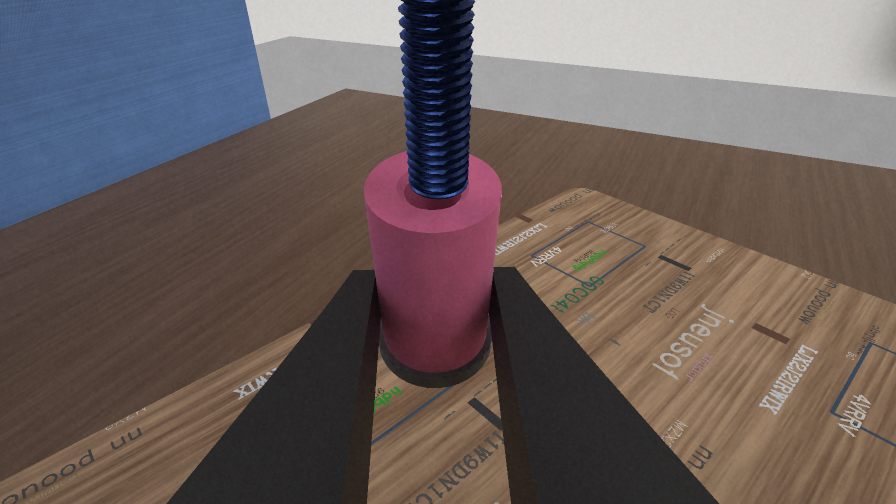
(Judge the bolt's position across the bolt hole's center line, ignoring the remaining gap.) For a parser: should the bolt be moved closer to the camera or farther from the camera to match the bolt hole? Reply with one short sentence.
It should be moved farther from the camera.
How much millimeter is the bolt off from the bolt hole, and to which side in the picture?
1 mm to the right
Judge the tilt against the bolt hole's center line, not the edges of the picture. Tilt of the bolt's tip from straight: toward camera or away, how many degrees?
Toward, 3°
